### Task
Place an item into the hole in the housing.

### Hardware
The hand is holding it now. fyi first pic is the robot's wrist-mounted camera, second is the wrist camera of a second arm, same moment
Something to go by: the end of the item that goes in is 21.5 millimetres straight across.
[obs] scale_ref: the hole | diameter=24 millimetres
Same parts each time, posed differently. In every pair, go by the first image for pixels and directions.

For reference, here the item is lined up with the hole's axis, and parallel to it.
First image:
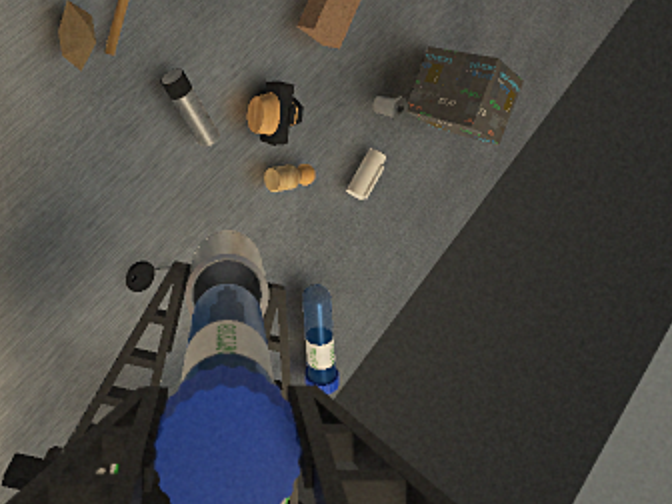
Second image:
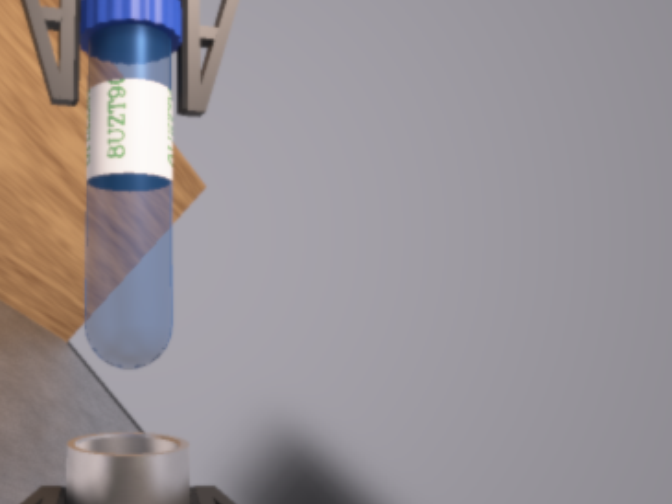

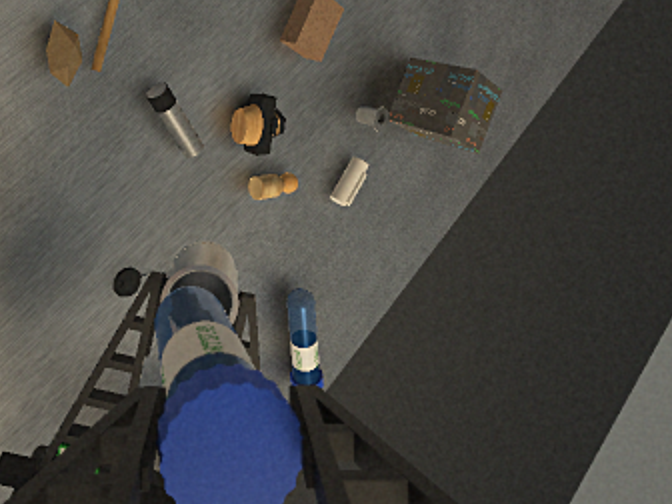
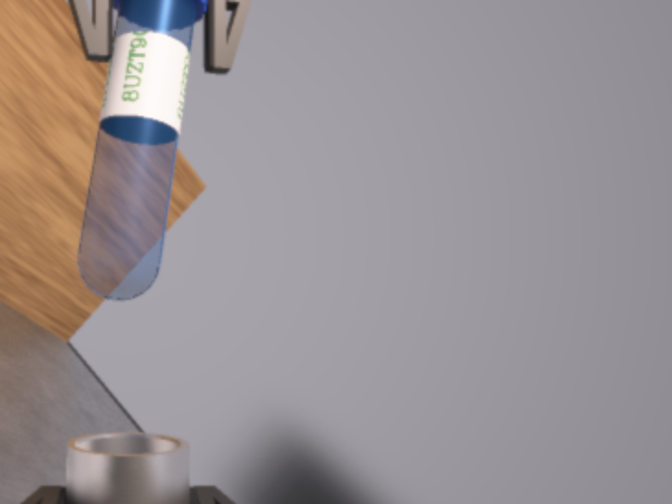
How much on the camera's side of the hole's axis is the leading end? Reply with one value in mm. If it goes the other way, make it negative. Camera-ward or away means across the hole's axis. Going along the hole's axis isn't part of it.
+6.3
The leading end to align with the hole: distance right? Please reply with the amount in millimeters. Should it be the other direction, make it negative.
+3.6
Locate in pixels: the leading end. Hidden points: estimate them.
(187,312)

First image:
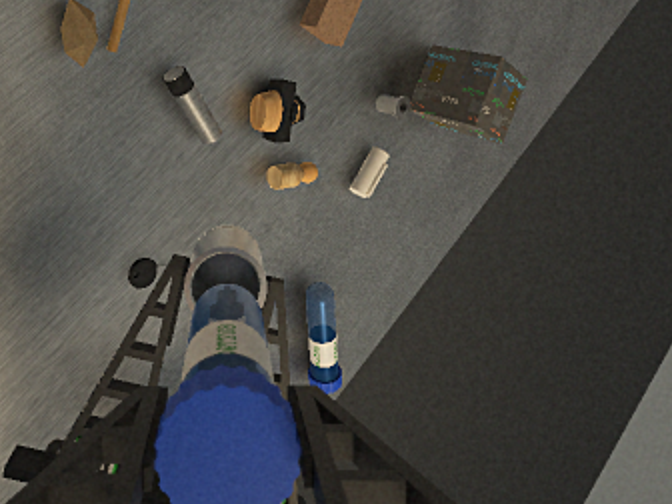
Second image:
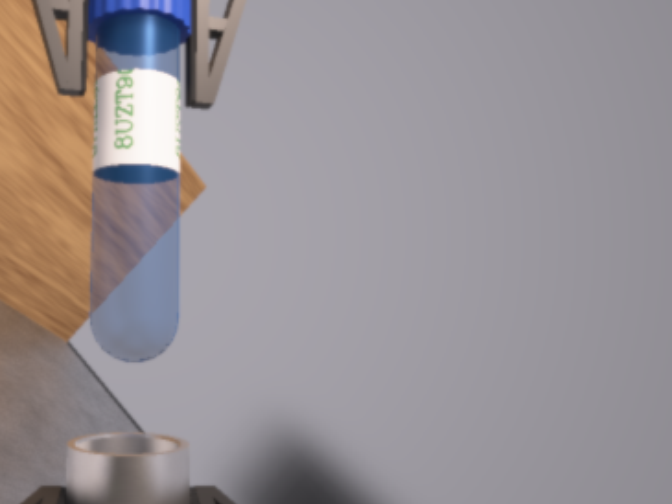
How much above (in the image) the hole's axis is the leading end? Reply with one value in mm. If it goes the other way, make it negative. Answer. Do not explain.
-2.2
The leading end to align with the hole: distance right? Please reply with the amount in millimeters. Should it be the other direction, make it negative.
-0.7
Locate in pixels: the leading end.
(227,309)

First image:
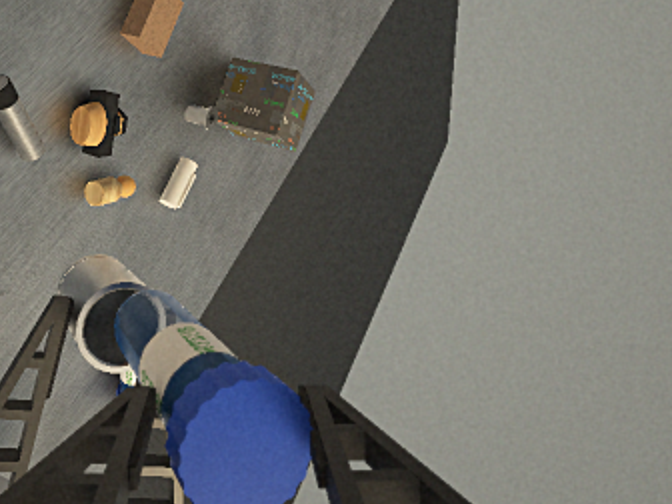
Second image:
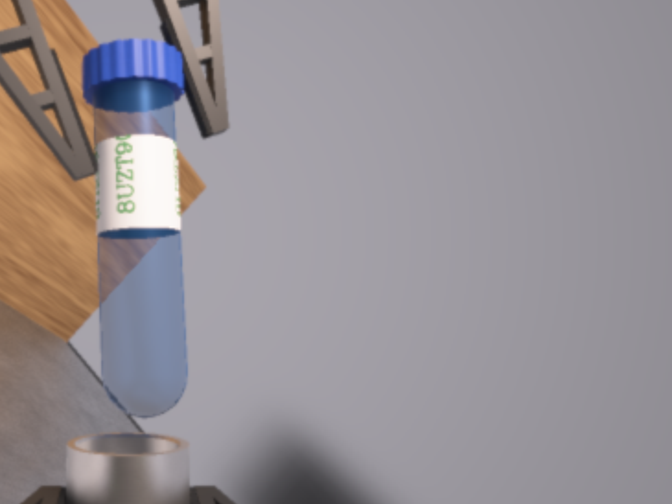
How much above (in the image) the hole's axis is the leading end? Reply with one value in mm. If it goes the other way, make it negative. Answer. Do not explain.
+4.3
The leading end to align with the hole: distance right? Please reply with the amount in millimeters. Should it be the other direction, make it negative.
-5.5
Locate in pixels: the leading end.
(143,316)
